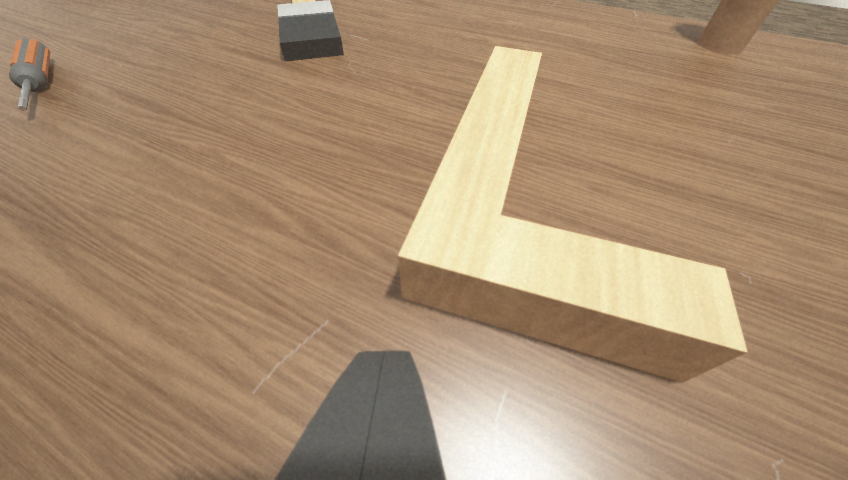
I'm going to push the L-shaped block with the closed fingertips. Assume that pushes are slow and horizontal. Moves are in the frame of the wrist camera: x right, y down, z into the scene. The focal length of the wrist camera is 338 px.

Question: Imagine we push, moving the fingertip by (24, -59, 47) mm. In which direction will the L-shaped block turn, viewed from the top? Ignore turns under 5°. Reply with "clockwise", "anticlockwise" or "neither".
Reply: clockwise

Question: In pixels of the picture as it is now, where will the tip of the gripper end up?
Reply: (453, 182)
